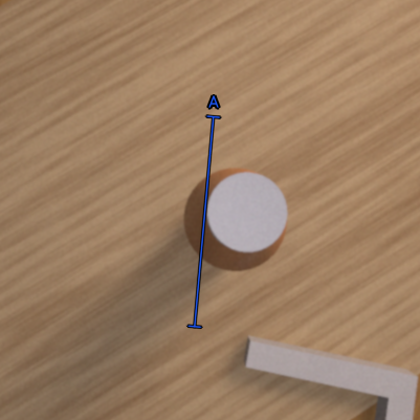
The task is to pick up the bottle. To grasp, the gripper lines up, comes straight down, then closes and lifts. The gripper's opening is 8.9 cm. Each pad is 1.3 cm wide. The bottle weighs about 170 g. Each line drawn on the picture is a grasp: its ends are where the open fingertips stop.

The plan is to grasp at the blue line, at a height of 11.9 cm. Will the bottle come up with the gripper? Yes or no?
No
